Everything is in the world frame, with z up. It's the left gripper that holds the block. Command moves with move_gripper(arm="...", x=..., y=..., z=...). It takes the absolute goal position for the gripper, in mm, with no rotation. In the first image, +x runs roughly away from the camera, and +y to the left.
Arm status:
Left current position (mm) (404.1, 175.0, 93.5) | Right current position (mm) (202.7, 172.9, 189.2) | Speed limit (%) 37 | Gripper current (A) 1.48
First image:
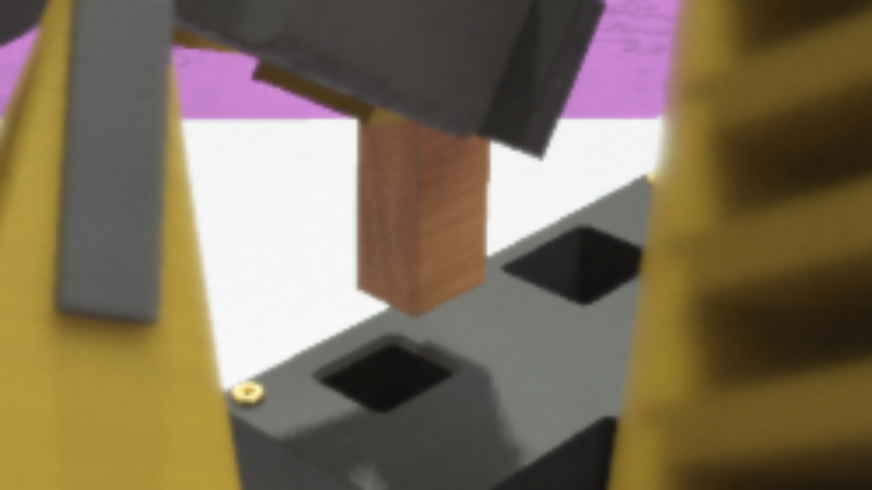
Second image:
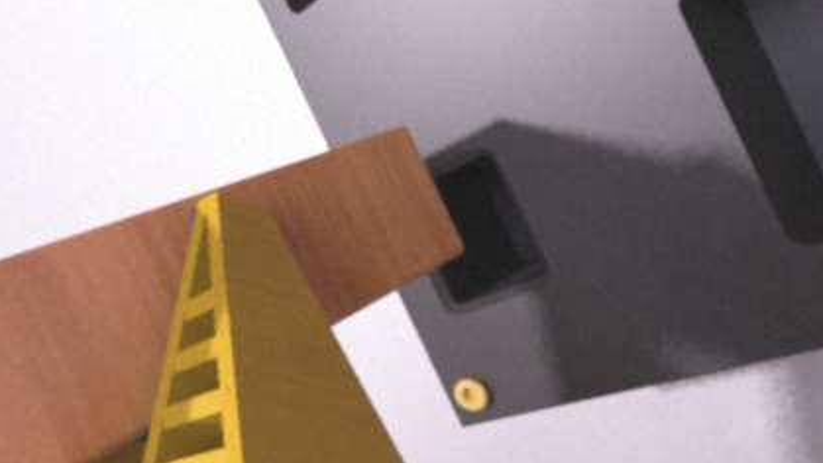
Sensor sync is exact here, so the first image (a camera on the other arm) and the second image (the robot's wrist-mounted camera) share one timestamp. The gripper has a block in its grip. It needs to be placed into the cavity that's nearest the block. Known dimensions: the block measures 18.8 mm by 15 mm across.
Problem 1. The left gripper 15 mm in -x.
move_gripper(arm="left", x=389.1, y=175.0, z=93.5)
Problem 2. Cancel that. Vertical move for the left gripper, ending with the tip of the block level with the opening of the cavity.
move_gripper(arm="left", x=404.1, y=175.0, z=79.5)
